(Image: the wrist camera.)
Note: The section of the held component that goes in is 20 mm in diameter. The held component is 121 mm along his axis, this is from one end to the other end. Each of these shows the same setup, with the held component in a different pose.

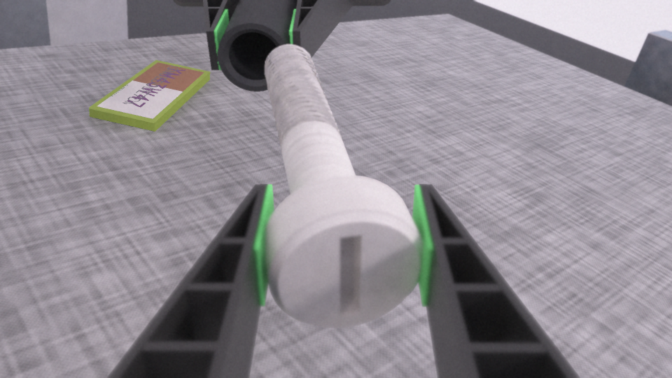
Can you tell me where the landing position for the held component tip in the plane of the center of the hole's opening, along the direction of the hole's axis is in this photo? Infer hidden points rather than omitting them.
(290, 56)
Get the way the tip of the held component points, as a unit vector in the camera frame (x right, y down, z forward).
[-0.18, -0.58, 0.79]

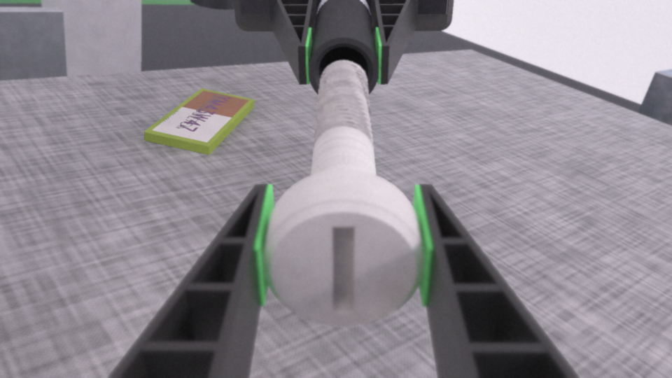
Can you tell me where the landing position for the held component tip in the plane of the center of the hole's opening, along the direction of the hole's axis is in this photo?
(343, 72)
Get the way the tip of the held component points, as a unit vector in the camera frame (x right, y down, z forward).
[0.01, -0.52, 0.85]

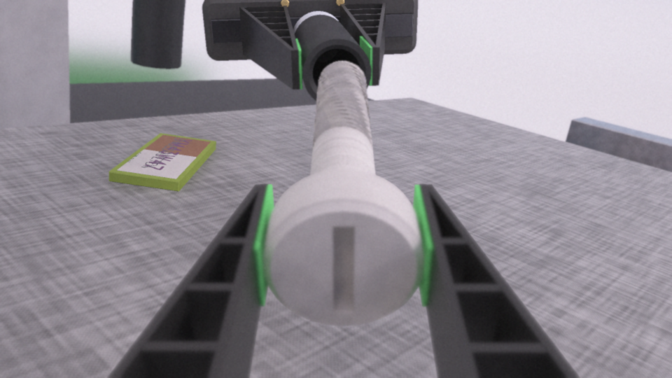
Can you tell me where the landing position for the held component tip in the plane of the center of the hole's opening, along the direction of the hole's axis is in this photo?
(337, 74)
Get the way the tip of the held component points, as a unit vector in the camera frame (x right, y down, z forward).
[0.01, -0.52, 0.86]

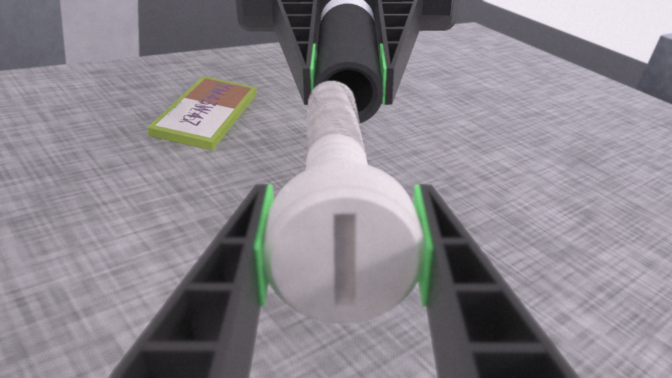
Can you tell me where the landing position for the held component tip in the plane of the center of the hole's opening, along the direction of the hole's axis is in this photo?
(331, 94)
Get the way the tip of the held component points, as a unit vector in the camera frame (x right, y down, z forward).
[-0.03, -0.44, 0.90]

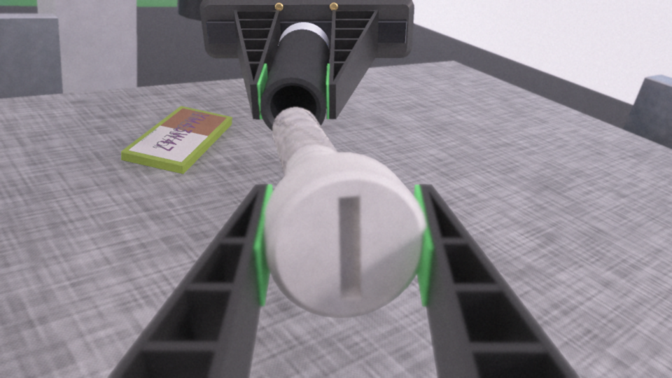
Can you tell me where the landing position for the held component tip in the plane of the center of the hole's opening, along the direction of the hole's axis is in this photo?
(298, 109)
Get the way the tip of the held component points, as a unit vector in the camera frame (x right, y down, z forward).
[-0.17, -0.32, 0.93]

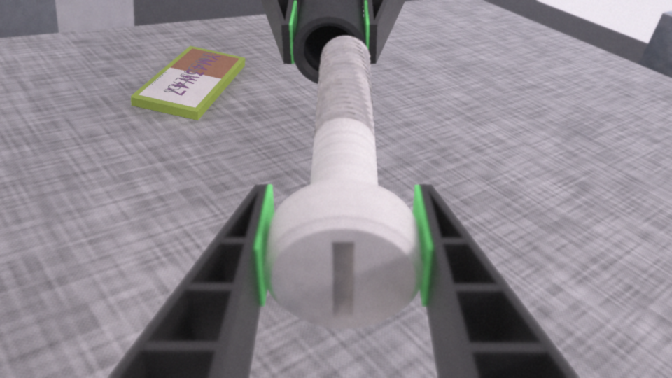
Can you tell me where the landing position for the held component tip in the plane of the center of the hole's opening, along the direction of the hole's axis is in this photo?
(345, 51)
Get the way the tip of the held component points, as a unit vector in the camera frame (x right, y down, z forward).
[0.02, -0.61, 0.79]

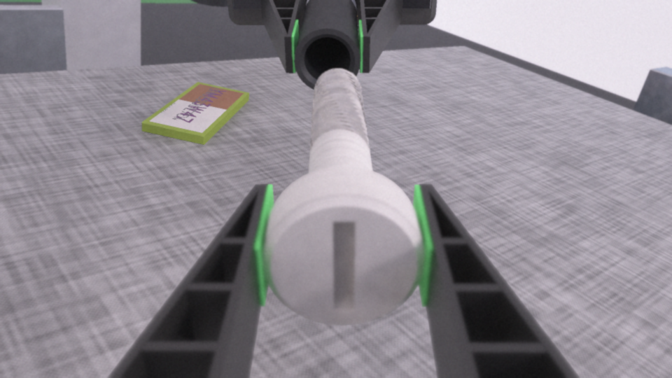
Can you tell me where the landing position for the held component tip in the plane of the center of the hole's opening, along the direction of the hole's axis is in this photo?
(338, 66)
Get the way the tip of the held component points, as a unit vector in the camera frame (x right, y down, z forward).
[-0.01, -0.49, 0.87]
